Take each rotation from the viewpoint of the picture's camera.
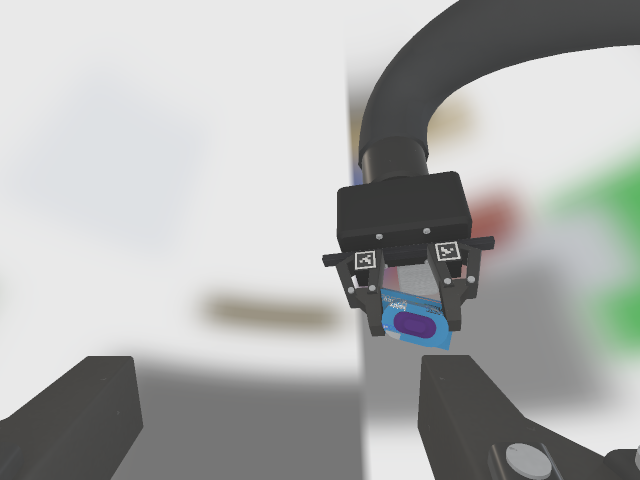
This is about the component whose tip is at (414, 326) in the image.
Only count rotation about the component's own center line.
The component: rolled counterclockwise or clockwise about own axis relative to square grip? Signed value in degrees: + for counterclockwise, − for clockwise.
-19
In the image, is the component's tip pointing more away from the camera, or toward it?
Toward
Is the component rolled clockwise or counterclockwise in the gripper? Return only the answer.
Clockwise
